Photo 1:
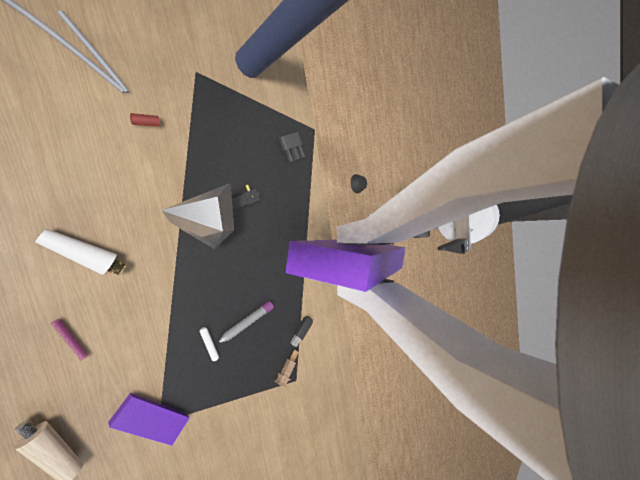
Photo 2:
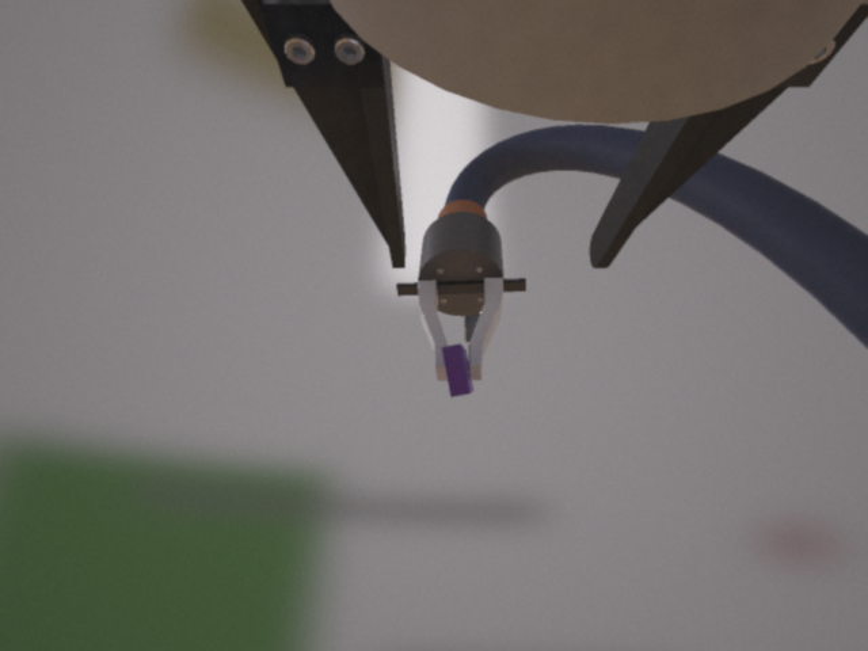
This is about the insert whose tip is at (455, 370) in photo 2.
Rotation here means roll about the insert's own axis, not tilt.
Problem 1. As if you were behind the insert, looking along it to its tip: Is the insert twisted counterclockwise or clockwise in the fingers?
clockwise
